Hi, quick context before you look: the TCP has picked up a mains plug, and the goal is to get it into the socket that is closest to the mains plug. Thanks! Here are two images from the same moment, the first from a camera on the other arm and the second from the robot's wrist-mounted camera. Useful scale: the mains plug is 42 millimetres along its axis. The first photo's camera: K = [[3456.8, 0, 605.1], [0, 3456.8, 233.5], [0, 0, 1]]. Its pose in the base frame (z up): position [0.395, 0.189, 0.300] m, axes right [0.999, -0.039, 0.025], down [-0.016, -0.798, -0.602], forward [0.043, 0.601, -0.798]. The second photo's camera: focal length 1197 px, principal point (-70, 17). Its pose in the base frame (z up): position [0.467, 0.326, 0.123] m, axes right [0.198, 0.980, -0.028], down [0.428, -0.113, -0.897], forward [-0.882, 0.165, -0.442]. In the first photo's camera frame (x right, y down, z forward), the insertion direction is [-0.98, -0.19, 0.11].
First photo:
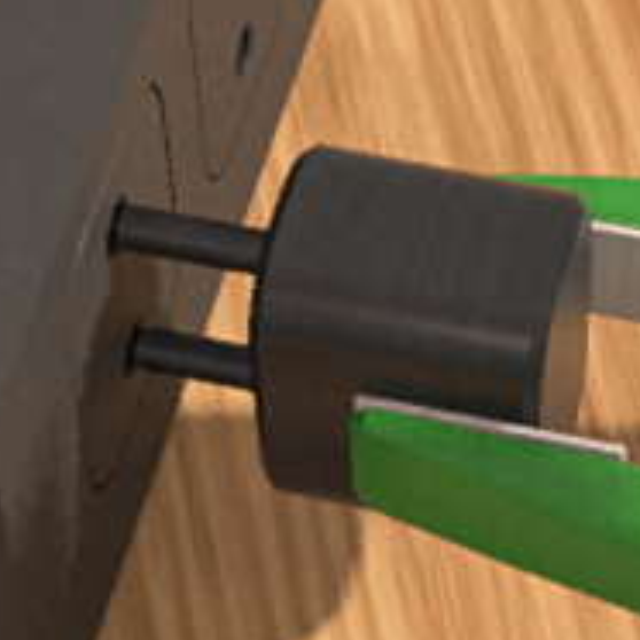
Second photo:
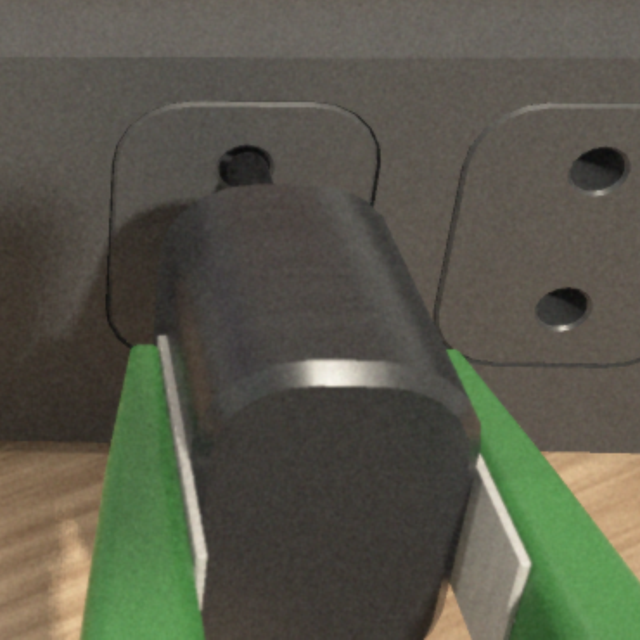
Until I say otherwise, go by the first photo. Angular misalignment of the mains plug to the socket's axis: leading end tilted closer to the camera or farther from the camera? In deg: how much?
0°

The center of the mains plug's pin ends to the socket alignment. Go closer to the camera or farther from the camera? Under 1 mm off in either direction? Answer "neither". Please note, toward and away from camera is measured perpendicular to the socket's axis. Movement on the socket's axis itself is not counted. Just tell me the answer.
neither

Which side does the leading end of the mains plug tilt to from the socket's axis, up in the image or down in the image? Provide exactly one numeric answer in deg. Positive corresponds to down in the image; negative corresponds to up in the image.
0

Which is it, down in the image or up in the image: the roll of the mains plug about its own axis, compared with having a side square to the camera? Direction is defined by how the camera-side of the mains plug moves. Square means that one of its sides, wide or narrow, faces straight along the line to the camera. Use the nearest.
up
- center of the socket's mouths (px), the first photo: (126, 290)
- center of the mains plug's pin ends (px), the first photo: (127, 287)
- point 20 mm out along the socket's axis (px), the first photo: (333, 331)
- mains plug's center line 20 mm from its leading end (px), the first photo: (335, 327)
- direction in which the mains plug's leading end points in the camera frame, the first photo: [-0.98, -0.19, 0.12]
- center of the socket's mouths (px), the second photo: (237, 239)
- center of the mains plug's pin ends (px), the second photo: (238, 236)
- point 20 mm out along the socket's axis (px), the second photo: (272, 361)
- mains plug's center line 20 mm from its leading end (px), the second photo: (273, 358)
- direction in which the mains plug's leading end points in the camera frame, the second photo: [0.06, -0.44, 0.90]
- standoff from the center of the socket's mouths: 0.2 mm
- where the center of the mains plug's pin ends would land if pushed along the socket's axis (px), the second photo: (238, 235)
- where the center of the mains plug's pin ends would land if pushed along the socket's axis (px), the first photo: (125, 286)
